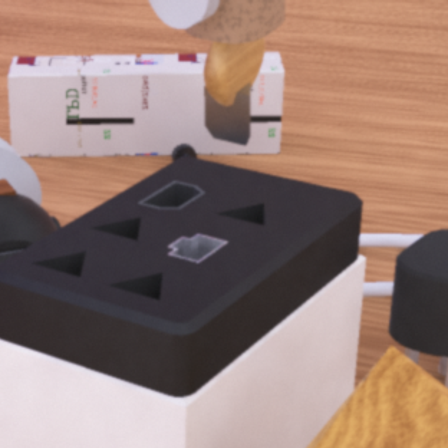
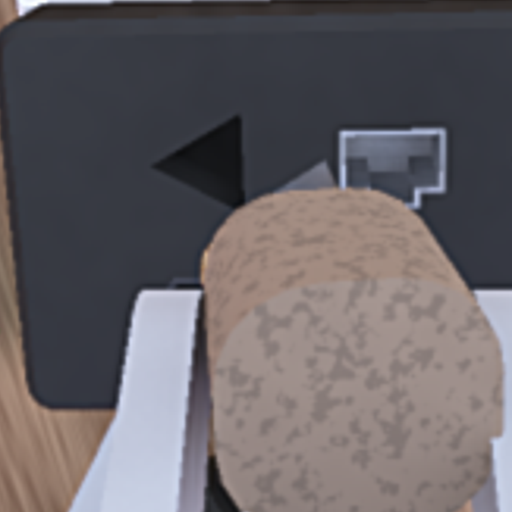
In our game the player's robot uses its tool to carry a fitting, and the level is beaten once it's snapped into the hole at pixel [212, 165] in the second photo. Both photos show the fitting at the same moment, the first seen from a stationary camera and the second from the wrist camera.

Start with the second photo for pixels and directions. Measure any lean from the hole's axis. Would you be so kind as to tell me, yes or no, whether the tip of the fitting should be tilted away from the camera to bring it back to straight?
No

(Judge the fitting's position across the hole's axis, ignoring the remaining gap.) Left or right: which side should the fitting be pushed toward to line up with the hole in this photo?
left

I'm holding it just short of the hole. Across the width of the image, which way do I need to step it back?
To the left.

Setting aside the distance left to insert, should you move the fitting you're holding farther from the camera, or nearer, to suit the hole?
Farther

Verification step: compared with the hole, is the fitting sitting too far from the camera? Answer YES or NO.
NO

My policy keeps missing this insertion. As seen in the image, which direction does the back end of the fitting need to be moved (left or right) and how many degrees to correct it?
Left, 7 degrees
